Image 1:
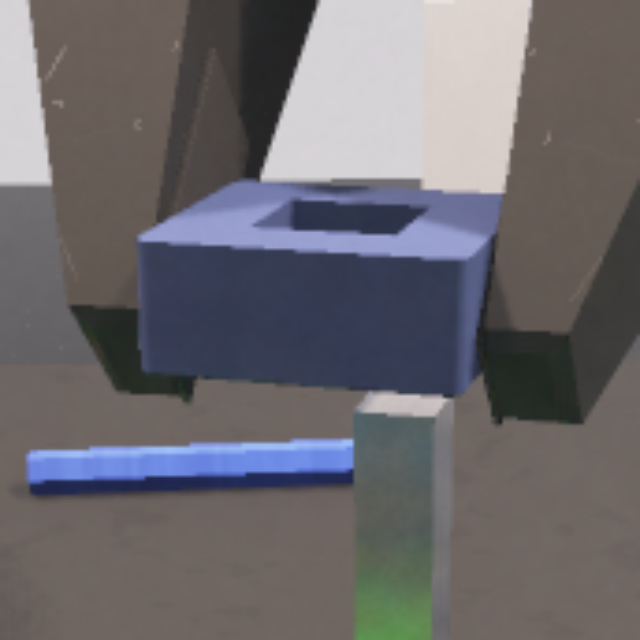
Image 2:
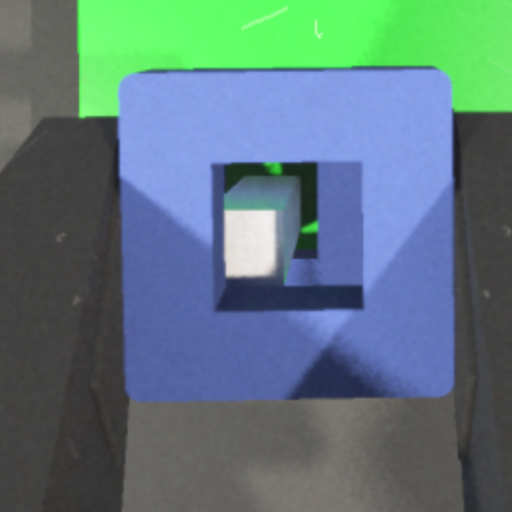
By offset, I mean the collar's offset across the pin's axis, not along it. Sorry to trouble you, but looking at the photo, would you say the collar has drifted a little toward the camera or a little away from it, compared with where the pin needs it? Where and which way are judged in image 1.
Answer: toward
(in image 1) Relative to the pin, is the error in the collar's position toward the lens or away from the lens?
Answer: Toward the lens
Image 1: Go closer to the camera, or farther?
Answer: Farther.
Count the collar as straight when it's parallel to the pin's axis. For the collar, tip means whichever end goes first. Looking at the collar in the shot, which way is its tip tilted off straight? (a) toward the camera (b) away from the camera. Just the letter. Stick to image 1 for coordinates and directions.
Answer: a
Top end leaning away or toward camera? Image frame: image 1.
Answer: away
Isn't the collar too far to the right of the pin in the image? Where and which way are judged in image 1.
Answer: No
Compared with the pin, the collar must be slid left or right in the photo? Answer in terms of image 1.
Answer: Right
